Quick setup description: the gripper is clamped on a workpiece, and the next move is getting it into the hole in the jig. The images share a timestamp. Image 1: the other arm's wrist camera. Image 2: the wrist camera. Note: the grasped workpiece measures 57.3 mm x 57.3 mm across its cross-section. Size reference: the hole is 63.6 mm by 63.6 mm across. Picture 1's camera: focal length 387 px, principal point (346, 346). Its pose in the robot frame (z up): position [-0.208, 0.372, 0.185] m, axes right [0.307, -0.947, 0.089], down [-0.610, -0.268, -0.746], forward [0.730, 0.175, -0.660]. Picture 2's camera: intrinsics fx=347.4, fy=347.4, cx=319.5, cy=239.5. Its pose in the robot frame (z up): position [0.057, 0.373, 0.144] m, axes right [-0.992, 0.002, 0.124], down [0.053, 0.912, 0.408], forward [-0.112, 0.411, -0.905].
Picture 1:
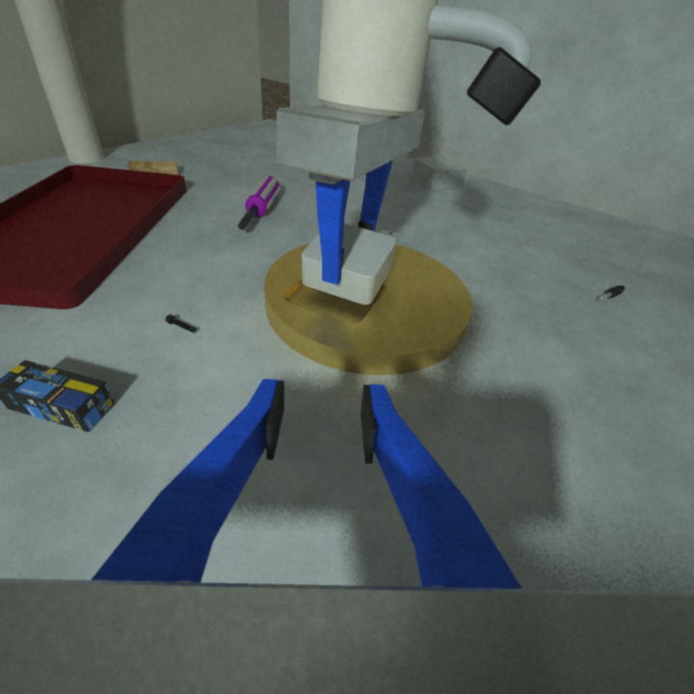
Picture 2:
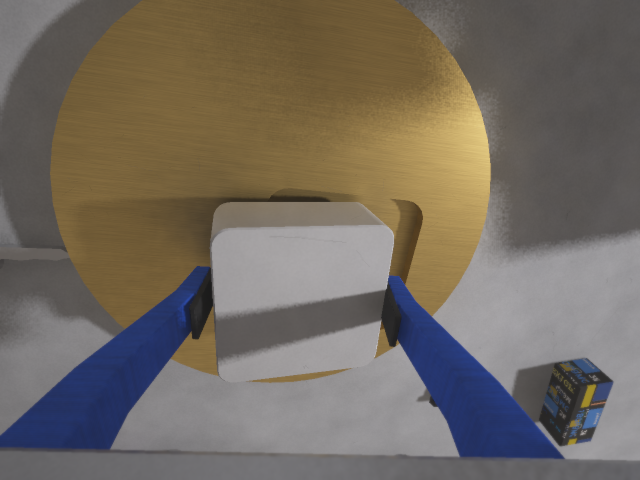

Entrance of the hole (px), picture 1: (336, 291)
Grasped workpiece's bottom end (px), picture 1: (348, 274)
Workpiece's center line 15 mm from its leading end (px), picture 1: (349, 258)
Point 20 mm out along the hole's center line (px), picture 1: (338, 269)
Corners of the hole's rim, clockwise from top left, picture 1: (278, 298), (321, 262), (390, 285), (356, 327)
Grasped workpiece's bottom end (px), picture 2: (291, 271)
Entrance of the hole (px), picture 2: (337, 267)
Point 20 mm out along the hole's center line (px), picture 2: (346, 293)
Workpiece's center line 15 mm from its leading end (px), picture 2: (298, 291)
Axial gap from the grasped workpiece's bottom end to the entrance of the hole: 5.5 mm
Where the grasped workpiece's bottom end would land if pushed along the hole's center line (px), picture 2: (291, 264)
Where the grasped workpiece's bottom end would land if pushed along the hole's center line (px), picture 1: (347, 280)
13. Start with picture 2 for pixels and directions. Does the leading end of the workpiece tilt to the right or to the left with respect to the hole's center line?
Left
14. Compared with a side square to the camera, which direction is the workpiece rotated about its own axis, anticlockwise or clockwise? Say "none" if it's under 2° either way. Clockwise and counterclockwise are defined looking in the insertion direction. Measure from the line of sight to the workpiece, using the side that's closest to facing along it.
Clockwise
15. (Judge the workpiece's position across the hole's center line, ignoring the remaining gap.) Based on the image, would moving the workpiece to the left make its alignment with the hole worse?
Yes
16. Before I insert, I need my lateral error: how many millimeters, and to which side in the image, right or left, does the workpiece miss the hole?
18.5 mm, left
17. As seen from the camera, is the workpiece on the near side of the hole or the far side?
near
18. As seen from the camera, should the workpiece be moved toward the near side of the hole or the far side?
far
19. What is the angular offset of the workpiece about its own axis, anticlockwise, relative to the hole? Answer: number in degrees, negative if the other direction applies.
4
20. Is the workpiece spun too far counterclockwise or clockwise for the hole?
Counterclockwise
